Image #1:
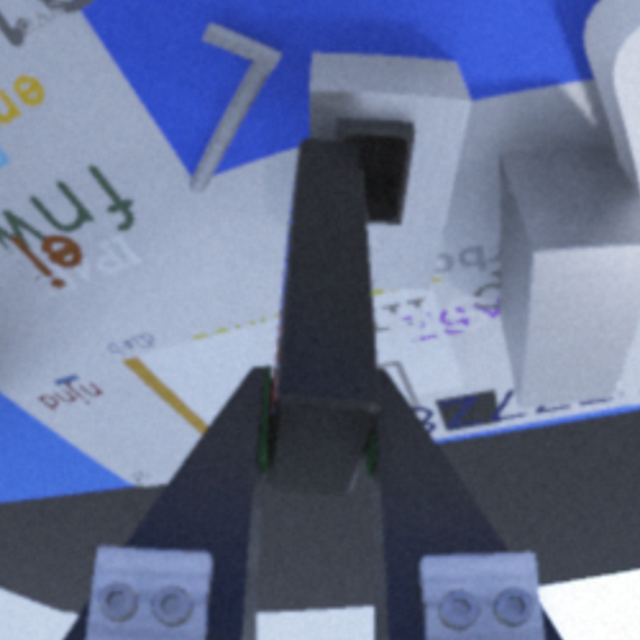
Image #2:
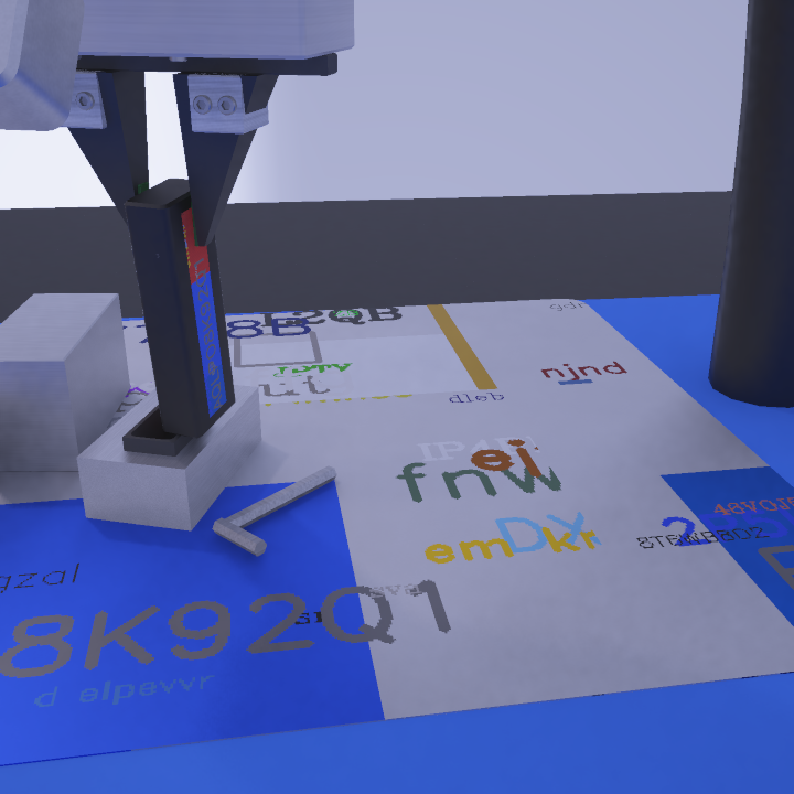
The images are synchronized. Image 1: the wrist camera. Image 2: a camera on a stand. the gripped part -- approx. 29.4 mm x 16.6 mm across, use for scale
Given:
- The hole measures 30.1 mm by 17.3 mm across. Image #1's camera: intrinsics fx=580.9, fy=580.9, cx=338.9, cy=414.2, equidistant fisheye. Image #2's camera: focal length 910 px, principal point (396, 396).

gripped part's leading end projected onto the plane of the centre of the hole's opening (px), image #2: (201, 423)
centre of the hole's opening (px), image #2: (167, 420)
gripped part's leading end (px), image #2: (200, 417)
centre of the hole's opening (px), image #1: (371, 179)
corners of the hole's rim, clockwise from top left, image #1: (343, 133), (408, 137), (396, 221), (339, 218)

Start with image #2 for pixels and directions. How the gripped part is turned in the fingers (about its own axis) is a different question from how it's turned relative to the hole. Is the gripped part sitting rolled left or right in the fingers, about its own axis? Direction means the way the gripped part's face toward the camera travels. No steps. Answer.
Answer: left
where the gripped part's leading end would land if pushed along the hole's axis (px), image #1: (323, 179)

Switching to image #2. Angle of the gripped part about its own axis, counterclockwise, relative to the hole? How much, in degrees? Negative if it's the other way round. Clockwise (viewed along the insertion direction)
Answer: -7

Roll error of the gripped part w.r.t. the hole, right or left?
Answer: left
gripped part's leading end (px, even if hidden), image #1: (323, 185)

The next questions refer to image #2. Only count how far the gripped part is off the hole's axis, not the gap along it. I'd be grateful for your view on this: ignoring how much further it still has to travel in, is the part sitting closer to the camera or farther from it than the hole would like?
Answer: closer

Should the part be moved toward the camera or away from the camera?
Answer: away from the camera
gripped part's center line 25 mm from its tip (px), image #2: (192, 359)
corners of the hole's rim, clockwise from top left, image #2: (128, 435), (163, 403), (204, 407), (171, 440)
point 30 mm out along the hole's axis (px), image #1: (377, 250)
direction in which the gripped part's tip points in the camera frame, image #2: [0.02, 0.87, 0.50]
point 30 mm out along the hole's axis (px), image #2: (159, 348)

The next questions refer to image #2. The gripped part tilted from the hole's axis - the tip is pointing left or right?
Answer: right

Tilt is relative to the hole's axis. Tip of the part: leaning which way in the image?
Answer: Right

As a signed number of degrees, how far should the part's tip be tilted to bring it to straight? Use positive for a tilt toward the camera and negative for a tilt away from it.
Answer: +5°

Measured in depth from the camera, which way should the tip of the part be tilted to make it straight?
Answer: Toward the camera
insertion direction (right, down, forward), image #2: [0.00, 0.91, 0.41]
